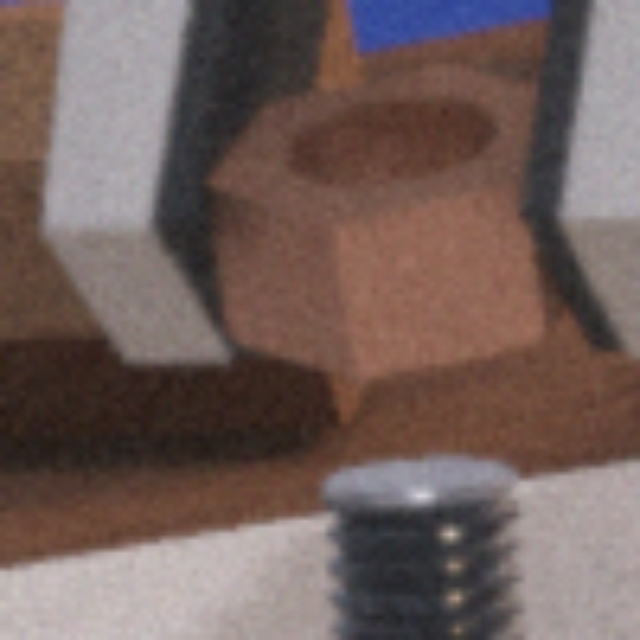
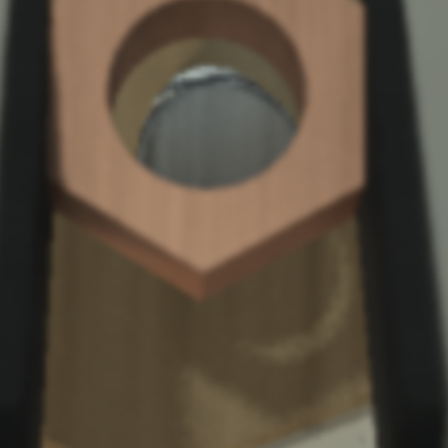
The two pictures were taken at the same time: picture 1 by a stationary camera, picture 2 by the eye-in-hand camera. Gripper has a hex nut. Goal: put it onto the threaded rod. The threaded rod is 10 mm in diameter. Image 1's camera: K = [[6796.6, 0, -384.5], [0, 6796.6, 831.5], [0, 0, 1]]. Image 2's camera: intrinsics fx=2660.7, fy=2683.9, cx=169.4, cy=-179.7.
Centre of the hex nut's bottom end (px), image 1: [415, 301]
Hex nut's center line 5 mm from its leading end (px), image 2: [206, 107]
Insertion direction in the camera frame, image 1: [0.08, 0.97, 0.22]
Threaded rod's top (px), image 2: [221, 167]
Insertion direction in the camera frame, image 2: [0.00, 0.07, 1.00]
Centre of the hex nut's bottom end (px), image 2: [204, 130]
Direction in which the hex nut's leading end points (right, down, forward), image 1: [0.19, 0.86, 0.46]
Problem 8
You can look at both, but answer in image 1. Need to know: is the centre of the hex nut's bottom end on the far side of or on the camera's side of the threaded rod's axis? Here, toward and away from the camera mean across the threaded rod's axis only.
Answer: Camera's side
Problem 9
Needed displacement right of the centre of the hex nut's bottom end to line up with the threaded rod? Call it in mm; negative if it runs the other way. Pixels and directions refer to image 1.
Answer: -0.3
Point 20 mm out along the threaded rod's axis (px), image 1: [397, 72]
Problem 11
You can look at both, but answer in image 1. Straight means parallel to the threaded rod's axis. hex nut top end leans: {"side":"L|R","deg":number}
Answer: {"side":"L","deg":5}
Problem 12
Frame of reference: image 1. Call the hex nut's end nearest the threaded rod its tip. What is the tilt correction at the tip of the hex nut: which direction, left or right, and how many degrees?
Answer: Left, 5°
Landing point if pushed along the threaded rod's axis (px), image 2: [202, 123]
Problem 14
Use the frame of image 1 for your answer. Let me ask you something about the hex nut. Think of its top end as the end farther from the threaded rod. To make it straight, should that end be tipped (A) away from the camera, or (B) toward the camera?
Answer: A
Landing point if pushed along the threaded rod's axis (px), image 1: [425, 485]
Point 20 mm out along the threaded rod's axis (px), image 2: [229, 192]
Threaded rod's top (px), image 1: [419, 475]
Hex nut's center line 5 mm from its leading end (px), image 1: [401, 208]
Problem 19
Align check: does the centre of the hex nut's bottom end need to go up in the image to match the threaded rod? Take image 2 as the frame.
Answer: No
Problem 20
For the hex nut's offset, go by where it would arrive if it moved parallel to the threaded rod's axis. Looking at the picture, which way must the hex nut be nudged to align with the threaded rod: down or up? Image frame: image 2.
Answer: Down
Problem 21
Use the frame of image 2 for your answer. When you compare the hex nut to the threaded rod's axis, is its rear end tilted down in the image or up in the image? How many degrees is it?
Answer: Up, 17°
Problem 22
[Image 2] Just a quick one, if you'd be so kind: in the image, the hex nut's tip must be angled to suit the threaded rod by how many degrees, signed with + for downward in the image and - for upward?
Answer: -17°
